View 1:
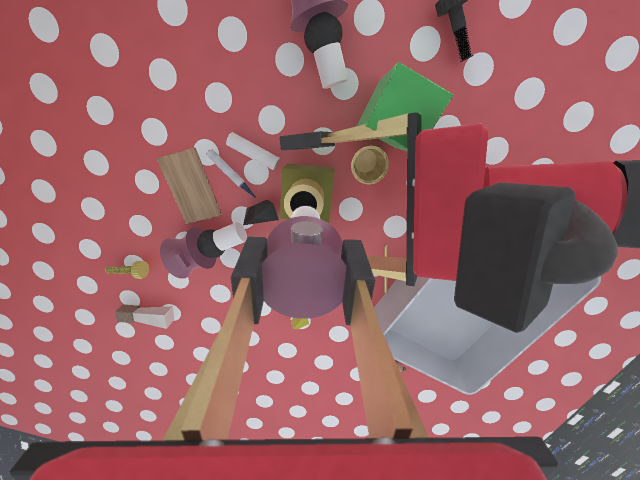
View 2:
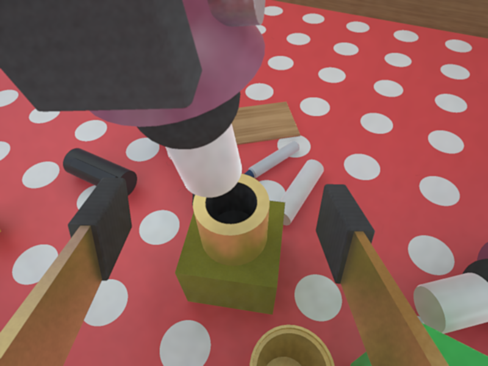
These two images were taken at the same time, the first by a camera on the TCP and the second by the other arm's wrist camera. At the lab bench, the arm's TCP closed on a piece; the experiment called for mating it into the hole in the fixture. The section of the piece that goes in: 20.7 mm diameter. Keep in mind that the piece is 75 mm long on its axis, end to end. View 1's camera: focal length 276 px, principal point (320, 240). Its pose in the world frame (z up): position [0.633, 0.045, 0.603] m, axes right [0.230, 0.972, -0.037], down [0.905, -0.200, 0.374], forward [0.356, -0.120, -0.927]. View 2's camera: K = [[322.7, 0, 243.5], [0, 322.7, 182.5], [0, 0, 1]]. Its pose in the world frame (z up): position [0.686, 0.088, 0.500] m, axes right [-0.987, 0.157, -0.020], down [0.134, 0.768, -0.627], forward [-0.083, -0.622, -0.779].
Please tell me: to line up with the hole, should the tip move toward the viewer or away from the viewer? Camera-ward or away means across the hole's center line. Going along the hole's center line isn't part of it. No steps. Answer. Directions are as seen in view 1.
toward
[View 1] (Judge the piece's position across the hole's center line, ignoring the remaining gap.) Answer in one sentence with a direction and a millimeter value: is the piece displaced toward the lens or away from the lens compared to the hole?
It is displaced 3.7 mm away from the lens.
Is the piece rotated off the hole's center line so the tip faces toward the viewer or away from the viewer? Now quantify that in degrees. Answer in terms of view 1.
toward, 5.0°
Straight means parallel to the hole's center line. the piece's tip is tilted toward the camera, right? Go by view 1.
yes
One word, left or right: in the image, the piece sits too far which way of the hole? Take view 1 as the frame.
right
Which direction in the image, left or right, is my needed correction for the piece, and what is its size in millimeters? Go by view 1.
Left, 4.8 mm
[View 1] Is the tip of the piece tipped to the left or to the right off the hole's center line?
left
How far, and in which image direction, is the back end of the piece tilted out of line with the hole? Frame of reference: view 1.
5.9° to the right
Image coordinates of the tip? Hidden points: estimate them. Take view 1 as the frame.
(305, 219)
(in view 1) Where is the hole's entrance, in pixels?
(303, 204)
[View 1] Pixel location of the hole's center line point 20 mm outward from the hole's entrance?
(300, 211)
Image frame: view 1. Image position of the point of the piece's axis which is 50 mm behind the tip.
(304, 256)
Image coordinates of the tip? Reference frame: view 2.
(212, 173)
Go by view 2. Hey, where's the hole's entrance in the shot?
(231, 201)
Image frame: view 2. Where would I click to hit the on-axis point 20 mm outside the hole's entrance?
(228, 169)
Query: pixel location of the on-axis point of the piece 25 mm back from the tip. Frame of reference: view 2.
(193, 121)
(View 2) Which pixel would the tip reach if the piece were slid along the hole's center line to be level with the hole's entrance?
(217, 208)
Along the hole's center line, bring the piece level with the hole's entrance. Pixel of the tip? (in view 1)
(307, 210)
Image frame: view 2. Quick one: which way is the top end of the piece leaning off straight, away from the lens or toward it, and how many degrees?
Toward the lens, 2.6°
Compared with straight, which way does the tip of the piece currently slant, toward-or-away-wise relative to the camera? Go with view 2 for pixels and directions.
Away from the camera
